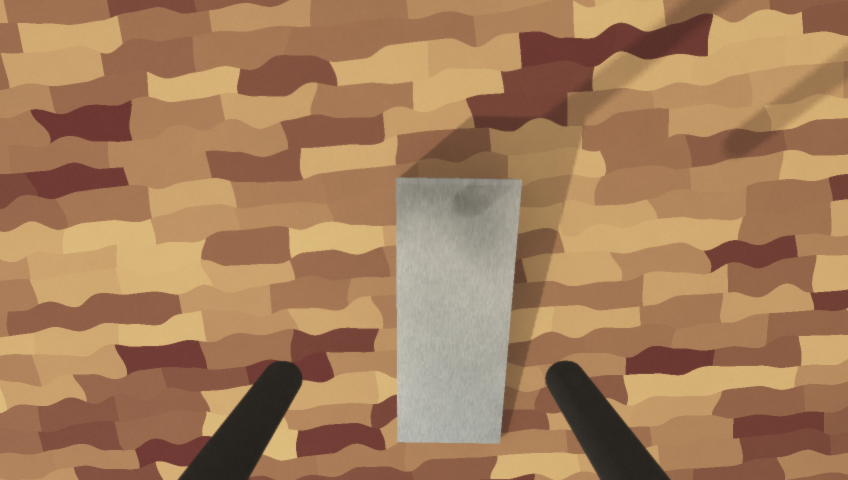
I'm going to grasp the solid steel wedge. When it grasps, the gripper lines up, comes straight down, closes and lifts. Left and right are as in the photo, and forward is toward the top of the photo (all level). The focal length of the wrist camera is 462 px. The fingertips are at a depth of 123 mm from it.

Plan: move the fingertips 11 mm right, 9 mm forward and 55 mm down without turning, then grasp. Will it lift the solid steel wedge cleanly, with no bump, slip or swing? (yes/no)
yes

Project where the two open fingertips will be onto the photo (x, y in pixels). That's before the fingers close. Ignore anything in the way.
(368, 290) and (536, 290)

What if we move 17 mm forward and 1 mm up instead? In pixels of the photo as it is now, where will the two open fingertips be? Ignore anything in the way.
(300, 315) and (547, 315)

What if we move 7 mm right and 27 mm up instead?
(304, 433) and (611, 433)

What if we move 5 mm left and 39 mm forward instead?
(278, 229) and (532, 229)

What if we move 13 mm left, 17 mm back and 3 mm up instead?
(256, 443) and (497, 443)

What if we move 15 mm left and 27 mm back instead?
(252, 468) and (486, 468)

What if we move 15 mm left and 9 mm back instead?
(248, 408) and (487, 408)

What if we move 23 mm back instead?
(306, 457) and (541, 457)
